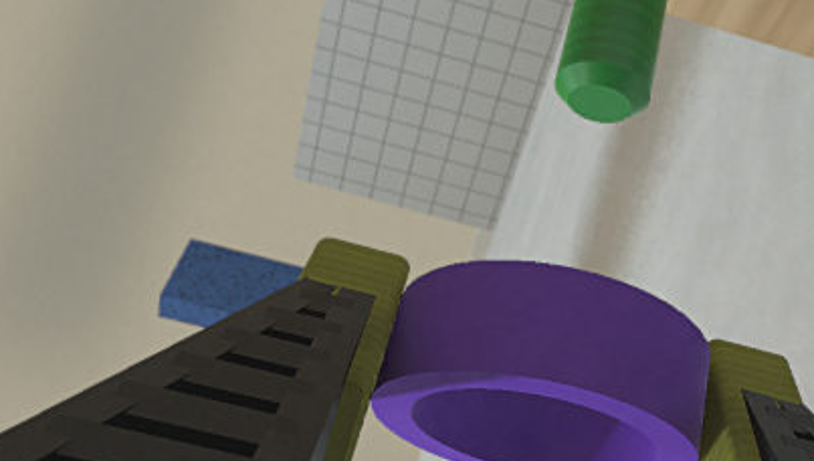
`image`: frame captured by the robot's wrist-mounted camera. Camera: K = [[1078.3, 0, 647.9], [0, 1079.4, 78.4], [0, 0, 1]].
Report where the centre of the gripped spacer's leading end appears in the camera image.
(555, 332)
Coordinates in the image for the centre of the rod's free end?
(599, 104)
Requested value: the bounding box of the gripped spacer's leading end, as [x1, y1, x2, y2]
[402, 258, 710, 392]
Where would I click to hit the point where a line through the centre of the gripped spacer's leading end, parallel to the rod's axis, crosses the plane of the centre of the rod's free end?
(607, 80)
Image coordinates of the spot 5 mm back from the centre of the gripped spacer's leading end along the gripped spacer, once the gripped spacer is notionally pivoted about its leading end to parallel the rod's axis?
(545, 383)
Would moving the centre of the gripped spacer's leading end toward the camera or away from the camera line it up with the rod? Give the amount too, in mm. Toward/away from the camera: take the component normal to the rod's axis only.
5.0 mm away
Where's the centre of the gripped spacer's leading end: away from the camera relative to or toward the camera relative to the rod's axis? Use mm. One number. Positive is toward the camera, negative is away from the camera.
+5.0
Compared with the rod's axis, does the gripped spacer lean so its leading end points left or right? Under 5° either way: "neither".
neither
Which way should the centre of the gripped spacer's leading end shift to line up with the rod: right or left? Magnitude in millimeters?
0.4 mm left
